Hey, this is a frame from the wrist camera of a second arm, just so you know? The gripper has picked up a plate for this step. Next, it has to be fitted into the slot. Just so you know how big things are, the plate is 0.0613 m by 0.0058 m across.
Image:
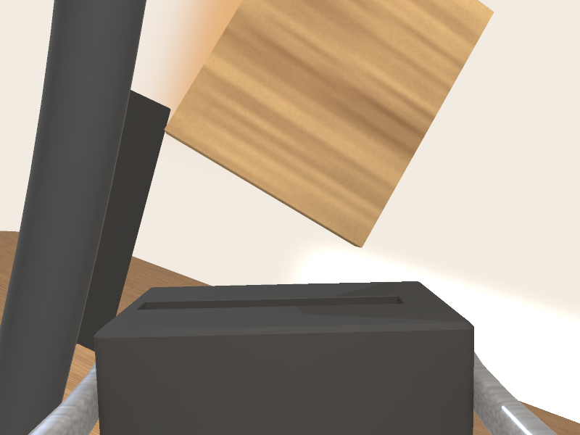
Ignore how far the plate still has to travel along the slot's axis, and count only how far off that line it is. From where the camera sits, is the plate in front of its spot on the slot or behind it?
behind
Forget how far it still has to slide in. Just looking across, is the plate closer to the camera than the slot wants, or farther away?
farther away
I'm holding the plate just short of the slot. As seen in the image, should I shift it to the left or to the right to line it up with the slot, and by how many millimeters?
To the right, 0.7 mm
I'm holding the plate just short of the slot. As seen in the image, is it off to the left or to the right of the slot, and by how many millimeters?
To the left, 0.7 mm
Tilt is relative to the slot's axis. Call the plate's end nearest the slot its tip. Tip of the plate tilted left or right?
Left
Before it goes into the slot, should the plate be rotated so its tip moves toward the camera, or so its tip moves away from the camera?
It should be rotated so its tip moves away from the camera.
